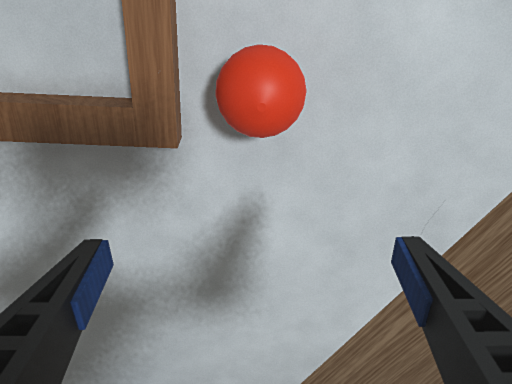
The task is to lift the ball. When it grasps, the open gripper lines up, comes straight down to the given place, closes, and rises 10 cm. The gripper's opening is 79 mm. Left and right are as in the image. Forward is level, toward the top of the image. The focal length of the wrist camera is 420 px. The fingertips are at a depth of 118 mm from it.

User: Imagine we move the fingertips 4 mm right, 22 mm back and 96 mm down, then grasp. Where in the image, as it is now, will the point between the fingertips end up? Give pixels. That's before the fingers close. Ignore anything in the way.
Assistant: [260, 166]

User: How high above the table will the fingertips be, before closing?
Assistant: 26 mm

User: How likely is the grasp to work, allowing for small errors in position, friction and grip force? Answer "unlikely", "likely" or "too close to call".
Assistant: unlikely

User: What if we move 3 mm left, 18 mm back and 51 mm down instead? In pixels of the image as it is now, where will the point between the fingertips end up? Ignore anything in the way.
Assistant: [244, 208]

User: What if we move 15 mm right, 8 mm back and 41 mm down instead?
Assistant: [293, 198]

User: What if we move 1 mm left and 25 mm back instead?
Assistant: [250, 315]

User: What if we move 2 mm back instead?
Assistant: [252, 257]
